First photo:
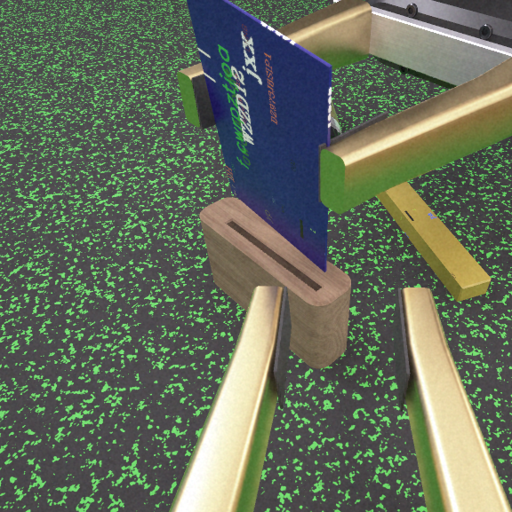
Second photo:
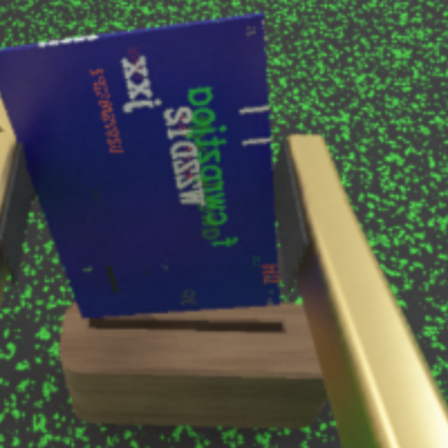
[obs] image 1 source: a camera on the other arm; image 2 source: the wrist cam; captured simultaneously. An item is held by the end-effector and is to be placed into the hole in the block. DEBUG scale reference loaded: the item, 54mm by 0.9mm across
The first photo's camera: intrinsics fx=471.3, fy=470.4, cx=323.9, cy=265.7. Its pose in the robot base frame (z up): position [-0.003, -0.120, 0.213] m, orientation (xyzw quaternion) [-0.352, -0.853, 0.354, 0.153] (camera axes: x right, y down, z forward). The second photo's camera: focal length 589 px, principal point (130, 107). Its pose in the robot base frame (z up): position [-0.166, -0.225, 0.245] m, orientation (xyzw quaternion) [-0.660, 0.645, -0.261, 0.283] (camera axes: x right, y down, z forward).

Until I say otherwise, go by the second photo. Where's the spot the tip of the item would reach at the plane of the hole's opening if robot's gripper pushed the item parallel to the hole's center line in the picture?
(177, 330)
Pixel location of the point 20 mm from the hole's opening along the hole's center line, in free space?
(188, 290)
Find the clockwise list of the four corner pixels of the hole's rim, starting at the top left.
(88, 317), (282, 321), (284, 331), (87, 327)
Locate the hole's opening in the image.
(185, 324)
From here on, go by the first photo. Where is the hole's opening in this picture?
(271, 252)
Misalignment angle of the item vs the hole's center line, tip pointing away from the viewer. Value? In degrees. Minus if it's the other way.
13.3
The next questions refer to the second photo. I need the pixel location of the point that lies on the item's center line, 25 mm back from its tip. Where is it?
(165, 249)
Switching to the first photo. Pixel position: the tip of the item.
(276, 230)
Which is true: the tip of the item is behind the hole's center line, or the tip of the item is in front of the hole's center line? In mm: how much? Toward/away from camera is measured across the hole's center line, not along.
0.7 mm in front
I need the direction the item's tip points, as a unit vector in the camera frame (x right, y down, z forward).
[-0.01, 0.53, 0.85]
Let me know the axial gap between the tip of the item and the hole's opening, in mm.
12.0
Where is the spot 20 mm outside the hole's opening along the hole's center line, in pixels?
(267, 213)
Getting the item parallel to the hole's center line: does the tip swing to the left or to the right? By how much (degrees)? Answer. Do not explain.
1.8° left
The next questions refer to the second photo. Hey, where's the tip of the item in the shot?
(178, 311)
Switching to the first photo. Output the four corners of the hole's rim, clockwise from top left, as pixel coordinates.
(226, 222), (232, 219), (322, 285), (316, 290)
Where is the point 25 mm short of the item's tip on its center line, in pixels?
(271, 187)
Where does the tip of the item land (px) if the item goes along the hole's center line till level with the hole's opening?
(278, 252)
